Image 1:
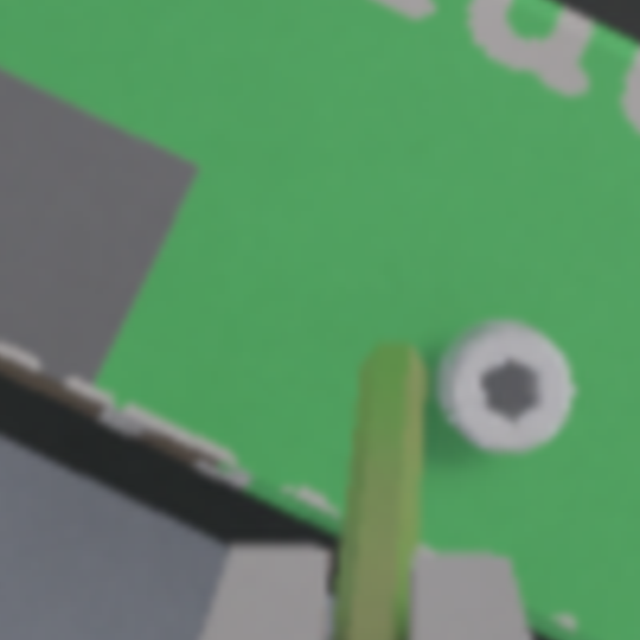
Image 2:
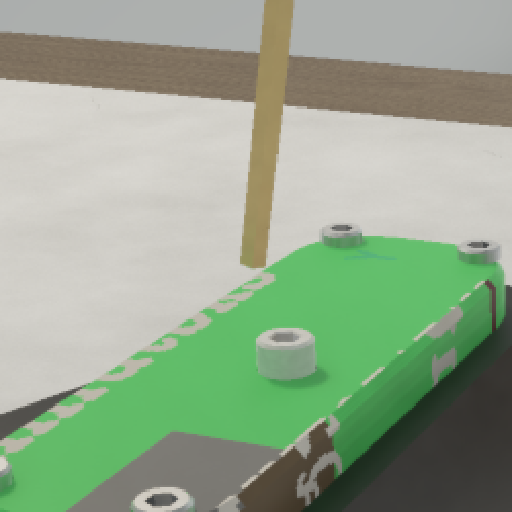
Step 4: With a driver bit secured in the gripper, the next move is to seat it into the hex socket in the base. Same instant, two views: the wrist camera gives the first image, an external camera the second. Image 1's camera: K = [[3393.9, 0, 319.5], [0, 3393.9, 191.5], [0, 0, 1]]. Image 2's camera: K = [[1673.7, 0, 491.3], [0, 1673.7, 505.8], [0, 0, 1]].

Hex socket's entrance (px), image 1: (510, 391)
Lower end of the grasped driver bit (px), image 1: (392, 367)
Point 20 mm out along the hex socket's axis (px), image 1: (566, 441)
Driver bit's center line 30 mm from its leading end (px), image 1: (378, 559)
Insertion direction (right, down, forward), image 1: [-0.08, -0.07, 0.99]
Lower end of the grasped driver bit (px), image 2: (252, 263)
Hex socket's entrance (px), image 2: (285, 336)
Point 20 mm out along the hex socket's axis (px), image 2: (274, 170)
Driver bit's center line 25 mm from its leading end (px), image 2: (275, 43)
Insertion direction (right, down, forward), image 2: [0.00, 0.89, 0.45]
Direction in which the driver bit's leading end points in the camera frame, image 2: [-0.17, 0.82, 0.54]
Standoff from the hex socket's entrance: 11.8 mm
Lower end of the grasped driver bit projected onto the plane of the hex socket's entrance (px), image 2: (259, 362)
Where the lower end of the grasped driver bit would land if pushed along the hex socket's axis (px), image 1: (370, 342)

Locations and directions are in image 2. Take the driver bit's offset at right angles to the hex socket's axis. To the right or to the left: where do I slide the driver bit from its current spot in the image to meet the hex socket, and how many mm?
To the right, 3.1 mm

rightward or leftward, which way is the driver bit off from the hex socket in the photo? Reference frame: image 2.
leftward

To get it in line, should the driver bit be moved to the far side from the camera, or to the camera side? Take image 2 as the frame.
To the far side from the camera, 7.6 mm.

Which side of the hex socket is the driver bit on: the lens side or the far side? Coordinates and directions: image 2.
the lens side

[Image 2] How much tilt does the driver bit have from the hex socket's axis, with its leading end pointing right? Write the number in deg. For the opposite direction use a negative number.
-8.9

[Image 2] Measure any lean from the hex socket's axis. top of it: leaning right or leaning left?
right

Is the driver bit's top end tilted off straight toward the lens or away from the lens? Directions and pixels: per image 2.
Toward the lens, 7.6 degrees.

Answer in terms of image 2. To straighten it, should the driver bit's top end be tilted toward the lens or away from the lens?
Away from the lens, 7.6 degrees.

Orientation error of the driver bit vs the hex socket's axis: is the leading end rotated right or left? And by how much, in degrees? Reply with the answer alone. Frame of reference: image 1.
Right, 7.1 degrees

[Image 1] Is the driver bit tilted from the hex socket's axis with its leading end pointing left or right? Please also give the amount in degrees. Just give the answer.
Right, 7.1 degrees
